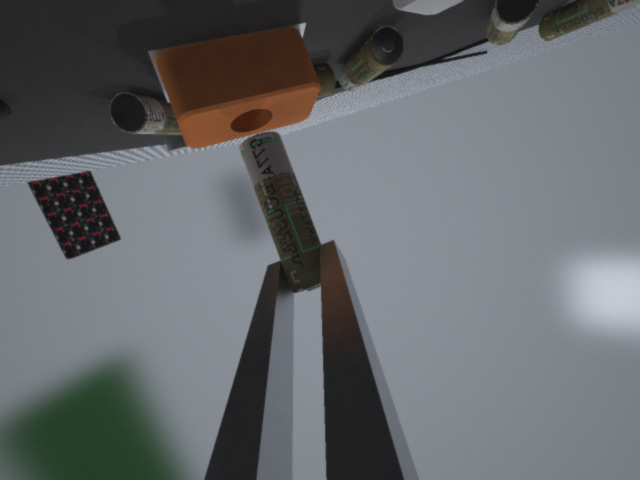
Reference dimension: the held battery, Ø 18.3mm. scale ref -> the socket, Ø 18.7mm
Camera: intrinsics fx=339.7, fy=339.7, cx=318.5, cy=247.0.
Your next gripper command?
It's lined up and straight, so slide it straight in.
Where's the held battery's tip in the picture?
(259, 141)
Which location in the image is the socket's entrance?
(251, 121)
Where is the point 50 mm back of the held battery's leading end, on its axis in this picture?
(300, 252)
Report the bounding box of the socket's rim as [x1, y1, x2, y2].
[230, 108, 272, 132]
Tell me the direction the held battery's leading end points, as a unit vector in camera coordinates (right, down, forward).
[-0.35, -0.94, 0.03]
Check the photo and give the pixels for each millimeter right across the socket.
2.4
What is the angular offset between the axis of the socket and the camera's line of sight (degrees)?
65°
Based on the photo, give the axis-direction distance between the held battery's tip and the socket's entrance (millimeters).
9.5 mm
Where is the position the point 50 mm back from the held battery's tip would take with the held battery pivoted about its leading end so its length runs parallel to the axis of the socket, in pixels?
(300, 252)
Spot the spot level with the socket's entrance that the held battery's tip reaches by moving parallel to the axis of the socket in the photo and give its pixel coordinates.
(251, 121)
